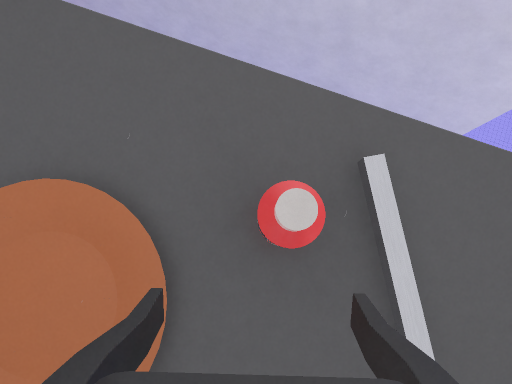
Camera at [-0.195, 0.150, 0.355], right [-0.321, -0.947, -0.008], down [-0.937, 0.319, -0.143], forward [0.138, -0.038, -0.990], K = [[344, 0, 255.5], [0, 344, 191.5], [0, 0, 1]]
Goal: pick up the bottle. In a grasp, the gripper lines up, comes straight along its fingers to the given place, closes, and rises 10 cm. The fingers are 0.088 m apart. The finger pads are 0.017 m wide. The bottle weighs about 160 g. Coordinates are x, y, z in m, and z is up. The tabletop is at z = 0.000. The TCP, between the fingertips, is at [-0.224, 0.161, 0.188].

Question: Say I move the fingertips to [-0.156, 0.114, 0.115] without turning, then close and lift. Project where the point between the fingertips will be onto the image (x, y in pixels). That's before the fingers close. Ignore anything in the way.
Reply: [289, 172]

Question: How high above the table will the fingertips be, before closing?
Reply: 0.115 m

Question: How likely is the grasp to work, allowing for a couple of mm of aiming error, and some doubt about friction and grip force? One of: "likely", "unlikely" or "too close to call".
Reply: unlikely

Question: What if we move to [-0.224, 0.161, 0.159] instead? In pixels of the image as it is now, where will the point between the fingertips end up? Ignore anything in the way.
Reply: [257, 297]

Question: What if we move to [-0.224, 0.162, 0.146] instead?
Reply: [255, 294]
